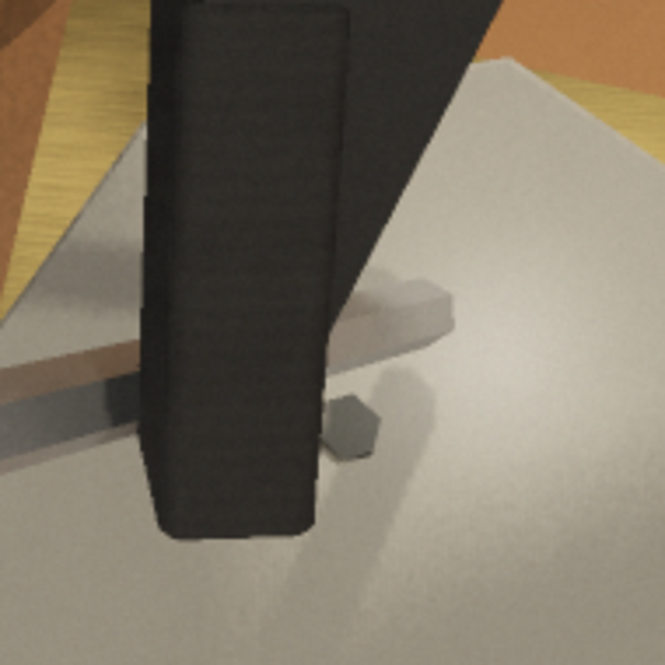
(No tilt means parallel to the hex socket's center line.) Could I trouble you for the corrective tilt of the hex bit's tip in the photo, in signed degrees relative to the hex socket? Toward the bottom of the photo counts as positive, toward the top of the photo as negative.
+5°

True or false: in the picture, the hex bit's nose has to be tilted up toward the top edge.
False

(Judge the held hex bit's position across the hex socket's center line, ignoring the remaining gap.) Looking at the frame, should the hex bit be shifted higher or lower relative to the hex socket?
Lower

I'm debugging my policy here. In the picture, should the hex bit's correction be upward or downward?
Downward

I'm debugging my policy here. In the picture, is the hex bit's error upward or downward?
Upward

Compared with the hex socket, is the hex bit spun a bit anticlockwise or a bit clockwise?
anticlockwise

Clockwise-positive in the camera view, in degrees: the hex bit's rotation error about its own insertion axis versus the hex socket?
-16°

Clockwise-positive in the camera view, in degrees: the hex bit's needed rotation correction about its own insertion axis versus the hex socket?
16°

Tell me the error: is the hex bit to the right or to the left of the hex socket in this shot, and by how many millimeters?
To the right, 7.3 millimeters

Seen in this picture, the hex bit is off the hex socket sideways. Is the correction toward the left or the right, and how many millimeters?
Toward the left, 7.3 mm

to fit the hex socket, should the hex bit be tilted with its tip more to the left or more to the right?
left
